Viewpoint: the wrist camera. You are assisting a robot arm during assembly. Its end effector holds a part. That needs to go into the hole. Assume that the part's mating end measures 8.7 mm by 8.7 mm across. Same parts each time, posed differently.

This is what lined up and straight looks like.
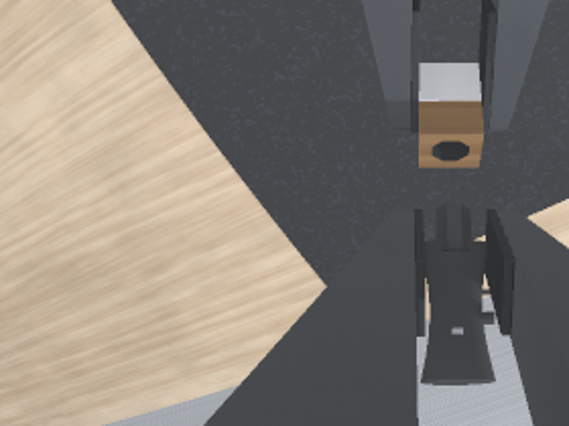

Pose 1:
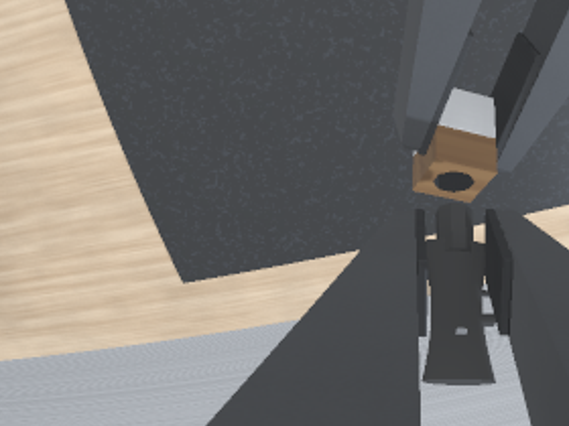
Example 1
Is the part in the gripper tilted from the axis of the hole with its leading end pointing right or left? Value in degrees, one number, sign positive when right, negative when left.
-2
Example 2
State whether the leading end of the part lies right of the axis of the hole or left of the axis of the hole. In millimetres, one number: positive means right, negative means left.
-0.1
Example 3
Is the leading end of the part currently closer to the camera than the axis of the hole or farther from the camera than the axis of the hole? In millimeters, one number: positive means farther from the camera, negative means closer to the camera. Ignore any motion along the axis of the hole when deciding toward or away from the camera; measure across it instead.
1.7
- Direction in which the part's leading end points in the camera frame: [0.00, -0.84, 0.55]
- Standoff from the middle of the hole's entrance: 7.4 mm

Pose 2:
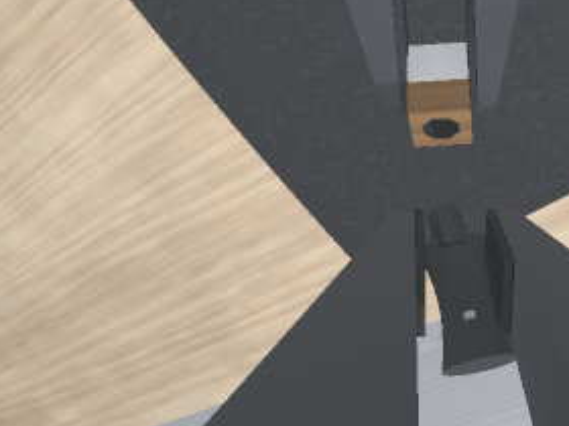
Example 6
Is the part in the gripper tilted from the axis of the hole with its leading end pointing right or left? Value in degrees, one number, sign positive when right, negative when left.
-9
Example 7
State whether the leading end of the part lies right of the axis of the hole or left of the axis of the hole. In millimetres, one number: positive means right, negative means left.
0.0
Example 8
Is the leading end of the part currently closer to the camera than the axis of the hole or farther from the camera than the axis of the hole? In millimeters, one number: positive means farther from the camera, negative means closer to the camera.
0.4
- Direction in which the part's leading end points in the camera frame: [-0.15, -0.67, 0.73]
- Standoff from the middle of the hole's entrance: 26.3 mm

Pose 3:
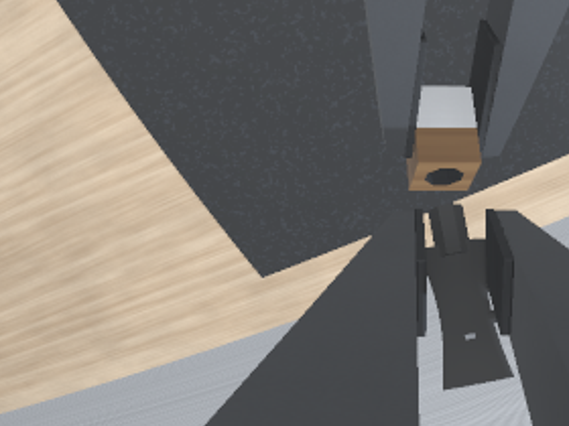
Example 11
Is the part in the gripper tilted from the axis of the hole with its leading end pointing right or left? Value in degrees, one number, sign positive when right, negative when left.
-5
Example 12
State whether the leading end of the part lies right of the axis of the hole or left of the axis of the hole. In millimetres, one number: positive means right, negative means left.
-0.6
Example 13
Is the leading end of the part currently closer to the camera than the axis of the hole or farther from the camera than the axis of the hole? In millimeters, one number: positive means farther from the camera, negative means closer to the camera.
-7.0
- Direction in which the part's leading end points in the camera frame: [-0.17, -0.91, 0.39]
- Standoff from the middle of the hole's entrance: 12.3 mm

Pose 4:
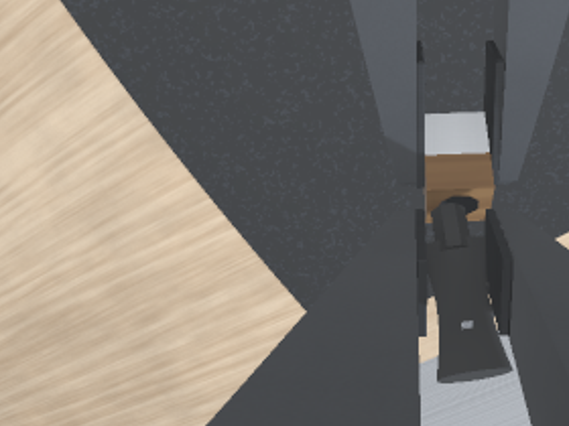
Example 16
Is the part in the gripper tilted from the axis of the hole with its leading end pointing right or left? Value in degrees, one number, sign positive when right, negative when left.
-4
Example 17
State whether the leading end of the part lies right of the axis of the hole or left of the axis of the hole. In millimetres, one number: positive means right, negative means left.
-3.0
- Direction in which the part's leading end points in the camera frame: [-0.10, -0.77, 0.63]
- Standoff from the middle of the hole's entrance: 1.8 mm

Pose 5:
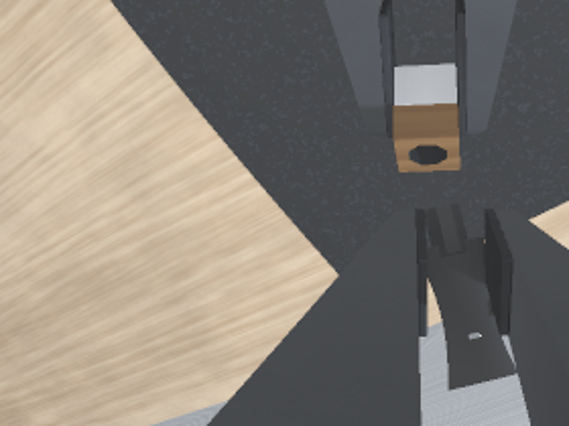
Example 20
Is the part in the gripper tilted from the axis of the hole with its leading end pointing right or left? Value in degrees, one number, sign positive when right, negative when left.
-12
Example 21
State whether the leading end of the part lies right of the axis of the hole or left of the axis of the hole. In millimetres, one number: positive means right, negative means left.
3.1
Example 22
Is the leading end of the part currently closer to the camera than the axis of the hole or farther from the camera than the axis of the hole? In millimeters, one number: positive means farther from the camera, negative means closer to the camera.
-0.2
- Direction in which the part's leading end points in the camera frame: [-0.22, -0.91, 0.36]
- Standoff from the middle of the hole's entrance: 16.2 mm

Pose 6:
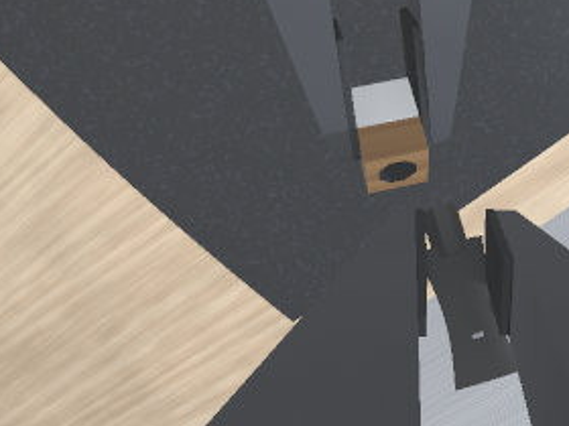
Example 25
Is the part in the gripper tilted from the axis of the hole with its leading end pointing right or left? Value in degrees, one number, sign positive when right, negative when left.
-1
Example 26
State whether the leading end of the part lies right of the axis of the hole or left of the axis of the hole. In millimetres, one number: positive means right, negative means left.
7.5
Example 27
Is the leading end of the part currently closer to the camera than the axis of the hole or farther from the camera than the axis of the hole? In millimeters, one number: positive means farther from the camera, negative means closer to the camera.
-1.8
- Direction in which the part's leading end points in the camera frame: [-0.27, -0.90, 0.33]
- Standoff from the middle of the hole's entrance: 14.6 mm

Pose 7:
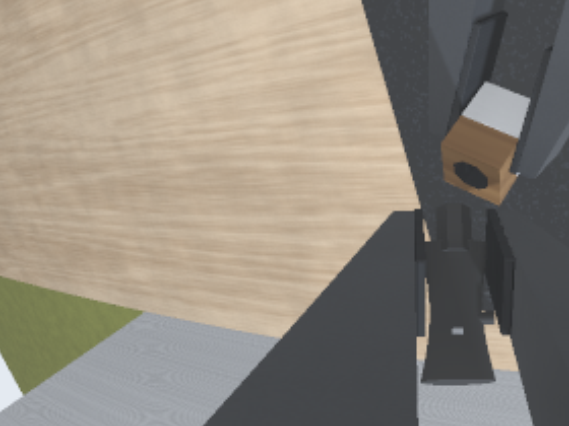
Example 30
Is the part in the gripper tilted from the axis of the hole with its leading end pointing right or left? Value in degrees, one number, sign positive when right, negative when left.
-31
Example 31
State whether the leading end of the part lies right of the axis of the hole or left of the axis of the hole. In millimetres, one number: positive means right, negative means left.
1.1
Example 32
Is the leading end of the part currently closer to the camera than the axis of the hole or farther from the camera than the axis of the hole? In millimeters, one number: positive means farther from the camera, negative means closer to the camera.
3.4
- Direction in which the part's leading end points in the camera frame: [0.00, -0.84, 0.55]
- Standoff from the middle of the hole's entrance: 9.5 mm
